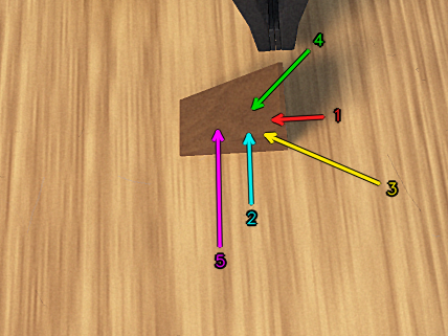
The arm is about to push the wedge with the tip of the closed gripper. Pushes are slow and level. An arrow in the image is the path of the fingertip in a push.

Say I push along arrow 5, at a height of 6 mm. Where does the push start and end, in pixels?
From (219, 246) to (217, 131)

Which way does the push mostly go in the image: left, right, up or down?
up

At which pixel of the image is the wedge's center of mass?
(245, 116)

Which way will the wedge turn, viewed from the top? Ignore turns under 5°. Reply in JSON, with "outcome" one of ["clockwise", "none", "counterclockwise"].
{"outcome": "clockwise"}
